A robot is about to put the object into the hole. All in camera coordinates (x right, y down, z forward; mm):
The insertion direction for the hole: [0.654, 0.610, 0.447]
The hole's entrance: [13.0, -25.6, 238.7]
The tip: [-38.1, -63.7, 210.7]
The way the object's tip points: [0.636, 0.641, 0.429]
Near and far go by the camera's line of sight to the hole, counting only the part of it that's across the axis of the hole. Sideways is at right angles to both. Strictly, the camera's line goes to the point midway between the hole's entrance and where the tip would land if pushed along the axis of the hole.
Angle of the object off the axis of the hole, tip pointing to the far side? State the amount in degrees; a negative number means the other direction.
-1

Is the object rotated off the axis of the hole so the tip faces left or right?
left

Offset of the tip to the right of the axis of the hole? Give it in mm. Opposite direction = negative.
-7.4
